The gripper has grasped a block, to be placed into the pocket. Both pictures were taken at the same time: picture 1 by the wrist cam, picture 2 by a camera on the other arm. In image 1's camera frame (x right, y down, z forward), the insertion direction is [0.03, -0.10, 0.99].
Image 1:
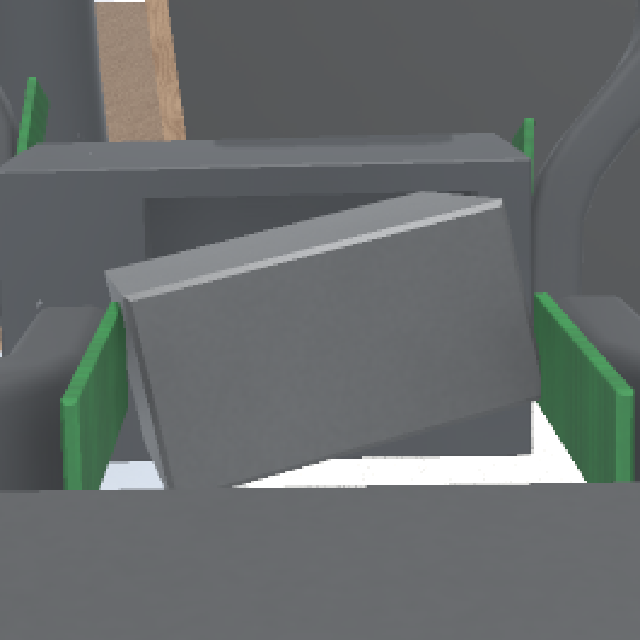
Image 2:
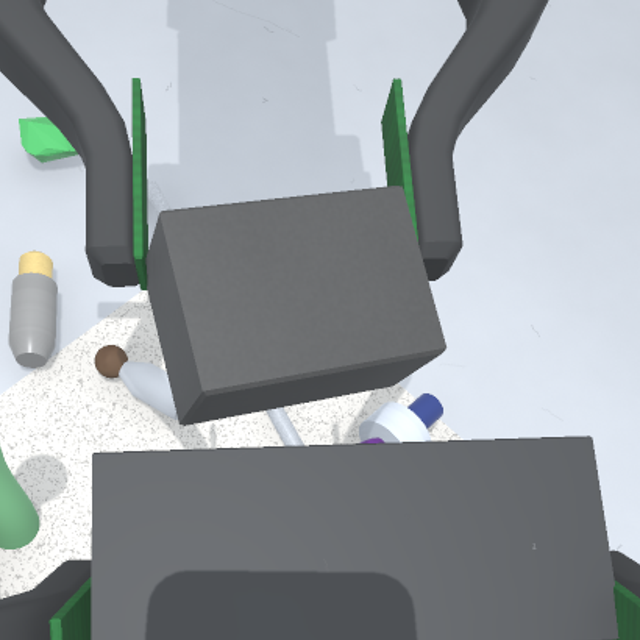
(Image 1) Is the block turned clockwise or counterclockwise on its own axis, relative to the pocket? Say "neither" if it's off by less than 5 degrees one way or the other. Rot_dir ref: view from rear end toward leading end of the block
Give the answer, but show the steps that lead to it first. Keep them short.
Across its leading end, its midline runs from (266, 235) to (303, 393)
Matched to the pocket, that would run from (281, 232) to (288, 395)
So it's rolled about 11° counterclockwise
So: counterclockwise
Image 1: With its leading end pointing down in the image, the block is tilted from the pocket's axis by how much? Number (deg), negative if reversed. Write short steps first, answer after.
Leading end at (285, 314)
20 mm back along its center line: (325, 338)
If it were straight, that would be at (286, 364)
The difference has a component of 25.4 px up in the image
At about 9.67 px/mm, that's 25.4 / 9.67 = 2.6 mm
Its rear end leans asin(2.6 / 20) = 7° that way, so its leading end points down in the image
So: +7
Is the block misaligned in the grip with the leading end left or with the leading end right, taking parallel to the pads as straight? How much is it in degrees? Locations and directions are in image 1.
left, 11 degrees
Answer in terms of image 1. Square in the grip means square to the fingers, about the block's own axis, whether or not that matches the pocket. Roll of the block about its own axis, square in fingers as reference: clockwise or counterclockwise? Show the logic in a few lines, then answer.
Across its leading end, its midline runs from (266, 235) to (303, 393)
Square in the fingers, that would run from (282, 232) to (287, 395)
So it's rolled about 12° counterclockwise
So: counterclockwise
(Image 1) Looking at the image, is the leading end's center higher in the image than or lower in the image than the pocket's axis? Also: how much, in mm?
lower, 0.1 mm
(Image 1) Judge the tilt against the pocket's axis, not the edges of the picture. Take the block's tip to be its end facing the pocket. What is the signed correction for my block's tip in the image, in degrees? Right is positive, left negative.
11°
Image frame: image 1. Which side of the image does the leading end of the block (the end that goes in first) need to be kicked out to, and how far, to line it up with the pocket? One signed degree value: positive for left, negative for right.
-11°
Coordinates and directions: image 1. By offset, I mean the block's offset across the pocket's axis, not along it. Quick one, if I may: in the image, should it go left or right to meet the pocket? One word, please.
right
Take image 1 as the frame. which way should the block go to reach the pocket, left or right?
right
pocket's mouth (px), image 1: (312, 287)
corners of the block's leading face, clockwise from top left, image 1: (110, 274), (416, 197), (452, 352), (148, 435)
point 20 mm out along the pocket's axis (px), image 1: (317, 329)
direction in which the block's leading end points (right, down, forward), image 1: [-0.16, 0.03, 0.99]
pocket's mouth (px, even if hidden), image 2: (292, 474)
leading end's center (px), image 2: (310, 390)
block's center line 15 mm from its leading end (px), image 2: (286, 299)
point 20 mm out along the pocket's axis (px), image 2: (284, 350)
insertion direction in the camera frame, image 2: [0.05, 0.97, -0.25]
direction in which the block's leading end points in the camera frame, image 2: [0.24, 0.96, -0.11]
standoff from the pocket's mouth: 13.2 mm
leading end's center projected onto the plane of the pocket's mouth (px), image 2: (315, 473)
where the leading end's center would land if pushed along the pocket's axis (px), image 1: (284, 287)
